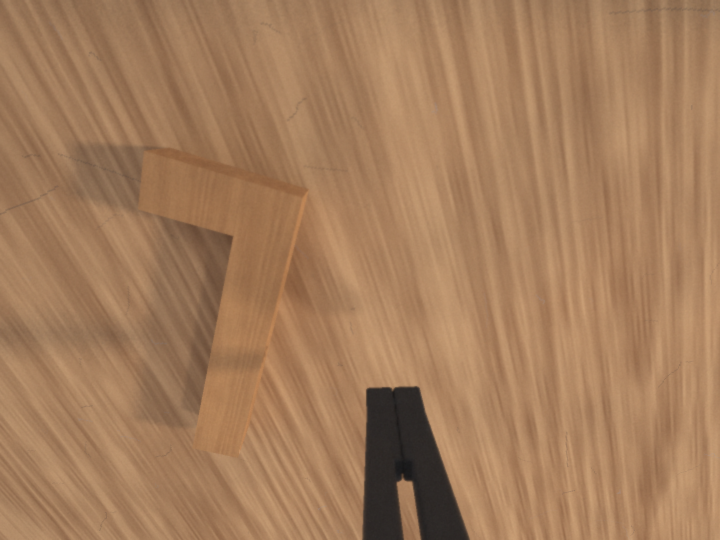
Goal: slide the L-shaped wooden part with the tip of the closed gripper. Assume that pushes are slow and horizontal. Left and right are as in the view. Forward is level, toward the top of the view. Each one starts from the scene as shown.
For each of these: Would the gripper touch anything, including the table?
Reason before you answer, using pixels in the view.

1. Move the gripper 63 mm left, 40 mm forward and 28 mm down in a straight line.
Path of the gripper's tip: [392, 396] to [217, 258]
Height above the table: 38 mm to 10 mm
After 59 mm, a finger hits the L-shaped wooden part at [281, 282].
Answer: Yes.

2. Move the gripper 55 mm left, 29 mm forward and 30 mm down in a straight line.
Path of the gripper's tip: [392, 396] to [245, 283]
Height above the table: 38 mm to 8 mm
After 46 mm, a finger hits the L-shaped wooden part at [266, 309].
Answer: Yes.

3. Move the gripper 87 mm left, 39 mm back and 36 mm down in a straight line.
Path of the gripper's tip: [392, 396] to [192, 415]
Height above the table: 38 mm to 2 mm
After 58 mm, a finger hits the L-shaped wooden part at [242, 402].
Answer: Yes.
